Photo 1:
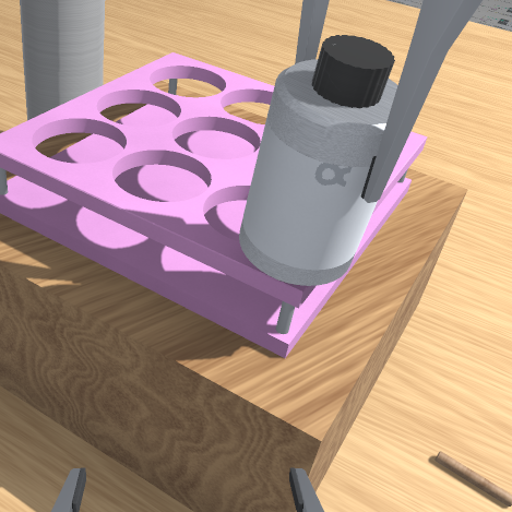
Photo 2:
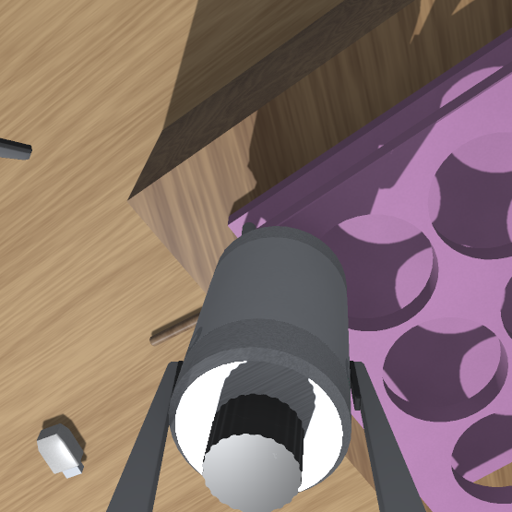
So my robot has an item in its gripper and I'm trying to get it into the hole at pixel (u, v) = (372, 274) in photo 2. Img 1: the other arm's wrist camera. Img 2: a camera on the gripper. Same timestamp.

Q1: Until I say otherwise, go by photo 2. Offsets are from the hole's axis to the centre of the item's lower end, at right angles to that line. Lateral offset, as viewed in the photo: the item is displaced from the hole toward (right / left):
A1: Left
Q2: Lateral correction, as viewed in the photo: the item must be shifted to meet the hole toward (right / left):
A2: Right
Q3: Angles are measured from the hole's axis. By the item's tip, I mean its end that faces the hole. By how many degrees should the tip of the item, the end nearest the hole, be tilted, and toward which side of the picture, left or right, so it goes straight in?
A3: 5.5° to the left
